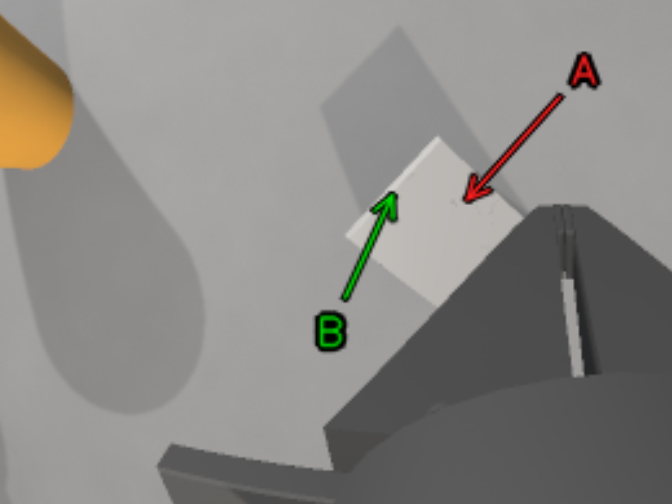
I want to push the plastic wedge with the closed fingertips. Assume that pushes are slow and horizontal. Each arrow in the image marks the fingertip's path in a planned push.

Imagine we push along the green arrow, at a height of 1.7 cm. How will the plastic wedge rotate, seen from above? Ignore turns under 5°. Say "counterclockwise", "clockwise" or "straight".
clockwise
